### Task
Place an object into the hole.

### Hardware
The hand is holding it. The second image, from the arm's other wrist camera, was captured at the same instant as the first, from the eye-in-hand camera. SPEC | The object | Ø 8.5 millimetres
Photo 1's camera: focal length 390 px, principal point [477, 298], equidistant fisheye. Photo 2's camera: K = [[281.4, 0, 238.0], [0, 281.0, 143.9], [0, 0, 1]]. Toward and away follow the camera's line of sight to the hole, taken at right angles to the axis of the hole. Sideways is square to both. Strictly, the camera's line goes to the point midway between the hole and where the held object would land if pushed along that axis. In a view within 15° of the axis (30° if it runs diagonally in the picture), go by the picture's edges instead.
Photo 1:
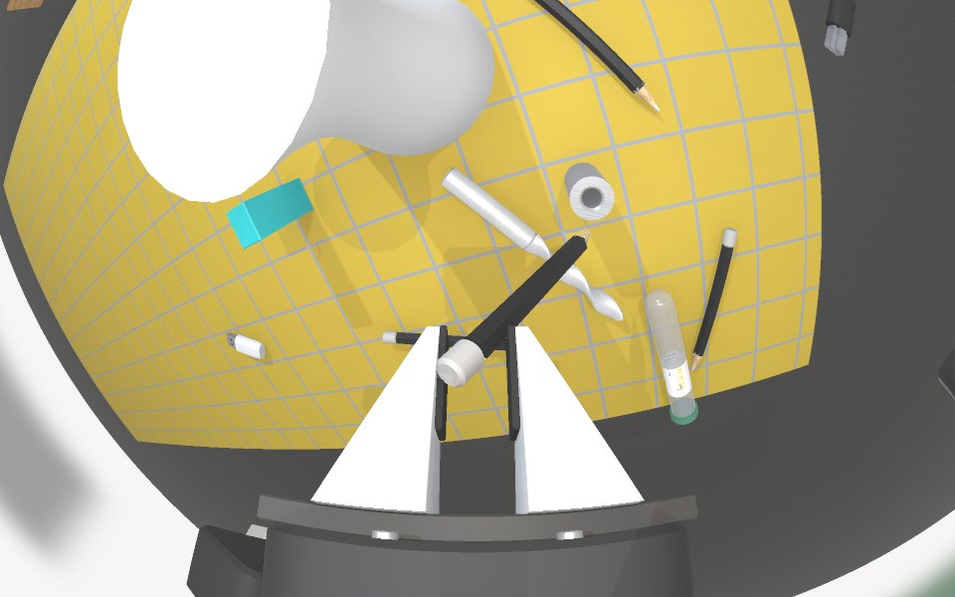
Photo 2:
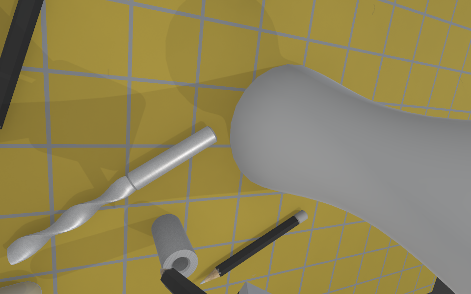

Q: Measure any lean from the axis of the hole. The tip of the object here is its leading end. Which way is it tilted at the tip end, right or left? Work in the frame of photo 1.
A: right
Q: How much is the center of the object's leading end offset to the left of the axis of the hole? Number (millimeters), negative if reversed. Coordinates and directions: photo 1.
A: 6.7
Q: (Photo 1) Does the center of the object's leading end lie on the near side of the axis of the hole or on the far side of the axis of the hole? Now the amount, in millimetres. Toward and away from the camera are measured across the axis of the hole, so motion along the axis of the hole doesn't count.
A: Far side, 11.5 mm
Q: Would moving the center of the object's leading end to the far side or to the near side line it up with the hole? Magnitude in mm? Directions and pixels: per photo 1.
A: Near side, 11.5 mm
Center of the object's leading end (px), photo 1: [589, 232]
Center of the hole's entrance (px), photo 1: [592, 198]
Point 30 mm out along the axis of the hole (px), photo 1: [601, 218]
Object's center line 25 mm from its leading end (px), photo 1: [569, 253]
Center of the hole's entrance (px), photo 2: [180, 265]
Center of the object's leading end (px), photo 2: [160, 269]
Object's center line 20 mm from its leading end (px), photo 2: [172, 279]
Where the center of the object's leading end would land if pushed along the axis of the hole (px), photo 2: [158, 261]
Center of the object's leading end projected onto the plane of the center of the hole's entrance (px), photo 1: [587, 227]
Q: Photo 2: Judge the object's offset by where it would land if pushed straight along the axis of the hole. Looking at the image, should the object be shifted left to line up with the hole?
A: No
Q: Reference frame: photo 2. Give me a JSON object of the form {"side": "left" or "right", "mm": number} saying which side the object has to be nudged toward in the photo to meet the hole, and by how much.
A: {"side": "right", "mm": 10.2}
